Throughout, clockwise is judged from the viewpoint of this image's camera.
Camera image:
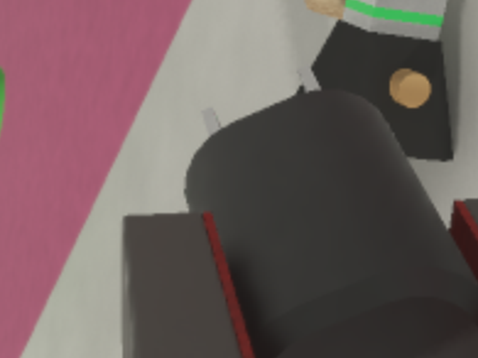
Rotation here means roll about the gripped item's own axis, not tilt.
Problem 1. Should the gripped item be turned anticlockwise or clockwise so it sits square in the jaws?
Clockwise
